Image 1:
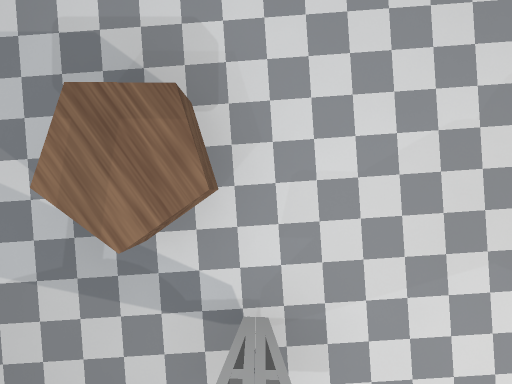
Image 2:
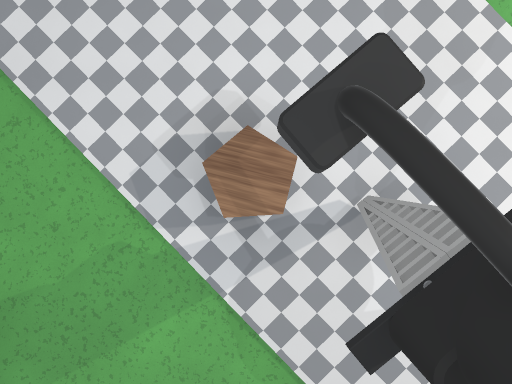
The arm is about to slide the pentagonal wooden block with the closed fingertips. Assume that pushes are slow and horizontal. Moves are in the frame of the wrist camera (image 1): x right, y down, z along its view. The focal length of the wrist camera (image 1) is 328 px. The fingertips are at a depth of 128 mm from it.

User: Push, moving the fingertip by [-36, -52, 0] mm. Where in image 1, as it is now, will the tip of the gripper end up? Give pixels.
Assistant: [162, 198]

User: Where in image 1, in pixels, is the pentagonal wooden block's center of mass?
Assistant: [134, 162]

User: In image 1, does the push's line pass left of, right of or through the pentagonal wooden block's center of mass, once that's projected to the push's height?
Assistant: Through it

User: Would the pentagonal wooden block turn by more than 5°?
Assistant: No

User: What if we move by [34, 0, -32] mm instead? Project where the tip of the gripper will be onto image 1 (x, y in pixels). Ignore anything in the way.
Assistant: [372, 375]

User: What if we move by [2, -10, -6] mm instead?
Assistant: [261, 311]

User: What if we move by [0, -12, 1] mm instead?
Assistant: [255, 297]

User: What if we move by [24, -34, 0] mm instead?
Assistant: [316, 242]

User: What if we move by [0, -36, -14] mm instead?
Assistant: [255, 244]
